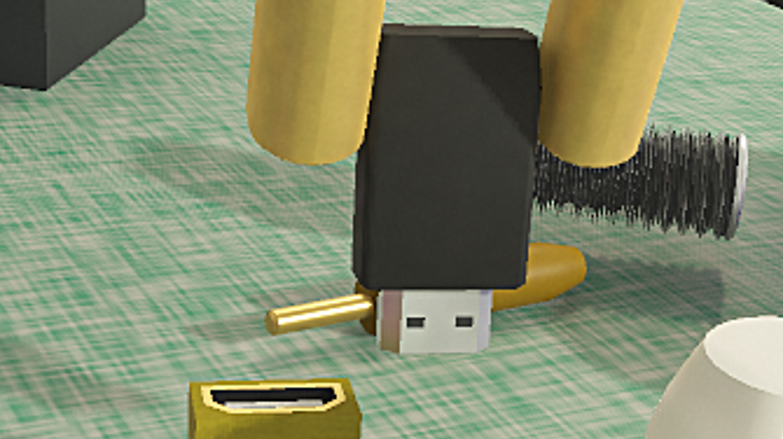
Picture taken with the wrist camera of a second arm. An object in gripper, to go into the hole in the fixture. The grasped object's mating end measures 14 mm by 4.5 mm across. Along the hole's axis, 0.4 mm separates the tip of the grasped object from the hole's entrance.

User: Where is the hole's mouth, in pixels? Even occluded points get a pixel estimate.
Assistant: [274, 398]

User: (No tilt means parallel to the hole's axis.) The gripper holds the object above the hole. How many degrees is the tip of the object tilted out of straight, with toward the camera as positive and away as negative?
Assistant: +6°

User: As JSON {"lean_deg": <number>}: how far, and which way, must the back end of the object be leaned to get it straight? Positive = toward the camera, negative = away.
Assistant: {"lean_deg": 6}

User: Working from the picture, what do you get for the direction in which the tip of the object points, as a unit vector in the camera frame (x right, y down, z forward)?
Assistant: [-0.07, 0.94, 0.33]

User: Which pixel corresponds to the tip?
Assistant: [433, 348]

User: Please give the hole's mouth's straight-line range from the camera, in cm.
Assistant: 19.1 cm

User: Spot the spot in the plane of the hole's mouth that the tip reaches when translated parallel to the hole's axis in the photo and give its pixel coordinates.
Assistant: [433, 351]

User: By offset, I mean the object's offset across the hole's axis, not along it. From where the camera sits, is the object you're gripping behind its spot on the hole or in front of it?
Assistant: Behind

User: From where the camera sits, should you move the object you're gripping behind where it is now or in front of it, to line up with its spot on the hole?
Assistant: In front

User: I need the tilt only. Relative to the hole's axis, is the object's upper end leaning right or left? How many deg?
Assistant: left, 1 degree

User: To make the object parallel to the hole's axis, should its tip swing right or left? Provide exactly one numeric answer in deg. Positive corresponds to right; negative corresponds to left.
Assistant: -1
